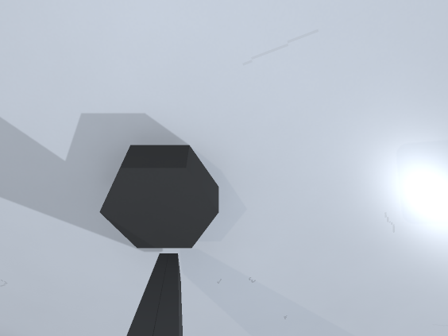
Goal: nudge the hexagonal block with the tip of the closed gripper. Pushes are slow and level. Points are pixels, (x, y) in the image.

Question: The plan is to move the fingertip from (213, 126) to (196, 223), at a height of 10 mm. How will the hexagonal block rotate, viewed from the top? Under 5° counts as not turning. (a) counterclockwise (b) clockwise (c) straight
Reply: b
